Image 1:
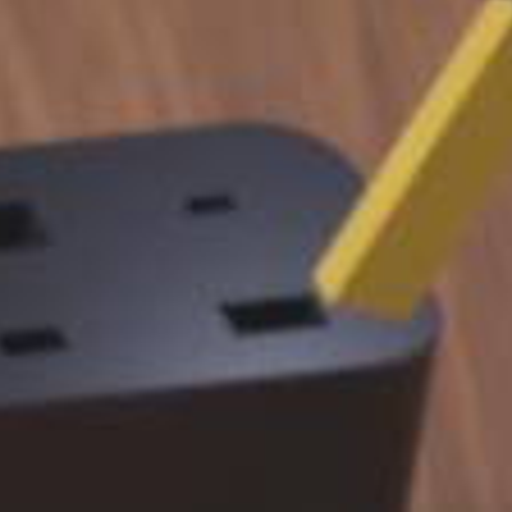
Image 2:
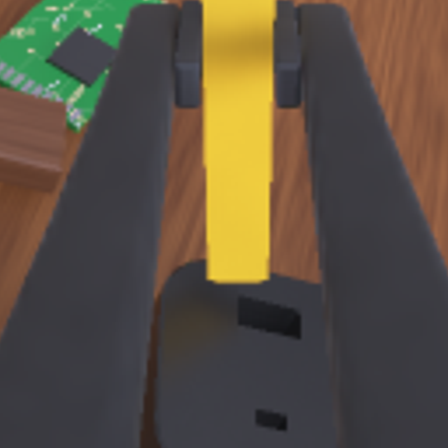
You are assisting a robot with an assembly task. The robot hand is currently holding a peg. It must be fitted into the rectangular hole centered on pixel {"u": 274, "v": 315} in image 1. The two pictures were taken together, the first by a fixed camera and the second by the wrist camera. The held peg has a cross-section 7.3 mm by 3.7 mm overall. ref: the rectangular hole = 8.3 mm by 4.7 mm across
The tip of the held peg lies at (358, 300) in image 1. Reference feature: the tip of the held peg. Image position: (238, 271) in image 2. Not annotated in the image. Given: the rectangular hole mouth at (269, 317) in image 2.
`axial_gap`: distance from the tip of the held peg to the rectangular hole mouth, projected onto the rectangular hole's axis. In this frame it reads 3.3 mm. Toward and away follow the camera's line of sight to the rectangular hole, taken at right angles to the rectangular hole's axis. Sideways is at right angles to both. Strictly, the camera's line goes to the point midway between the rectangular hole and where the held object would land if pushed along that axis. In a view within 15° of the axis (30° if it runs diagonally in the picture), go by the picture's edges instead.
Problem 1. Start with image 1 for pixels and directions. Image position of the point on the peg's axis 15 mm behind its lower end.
(449, 159)
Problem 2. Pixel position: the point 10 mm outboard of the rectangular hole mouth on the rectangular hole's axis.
(289, 217)
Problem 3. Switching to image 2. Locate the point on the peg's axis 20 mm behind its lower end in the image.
(238, 151)
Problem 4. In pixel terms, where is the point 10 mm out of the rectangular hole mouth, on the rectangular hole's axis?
(301, 269)
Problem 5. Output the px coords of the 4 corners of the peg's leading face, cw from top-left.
(208, 260), (267, 260), (268, 282), (208, 282)
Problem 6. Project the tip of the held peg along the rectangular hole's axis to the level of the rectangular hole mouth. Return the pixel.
(228, 286)
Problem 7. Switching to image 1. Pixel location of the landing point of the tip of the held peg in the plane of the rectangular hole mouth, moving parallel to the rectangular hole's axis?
(353, 332)
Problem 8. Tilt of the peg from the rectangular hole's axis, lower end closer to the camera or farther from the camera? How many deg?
7.5° closer
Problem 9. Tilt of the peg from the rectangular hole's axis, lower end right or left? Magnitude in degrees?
20.0° left
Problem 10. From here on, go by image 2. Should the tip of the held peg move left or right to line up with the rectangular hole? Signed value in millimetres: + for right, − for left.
6
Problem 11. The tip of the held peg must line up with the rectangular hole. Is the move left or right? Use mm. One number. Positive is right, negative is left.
6
